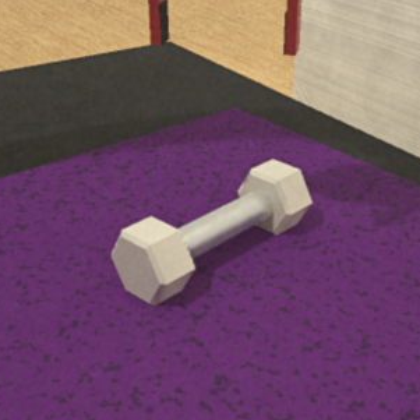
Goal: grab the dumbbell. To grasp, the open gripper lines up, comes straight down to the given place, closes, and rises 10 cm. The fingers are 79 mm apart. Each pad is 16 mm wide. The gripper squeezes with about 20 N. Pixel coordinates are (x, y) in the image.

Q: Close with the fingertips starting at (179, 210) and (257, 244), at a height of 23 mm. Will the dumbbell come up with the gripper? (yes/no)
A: yes
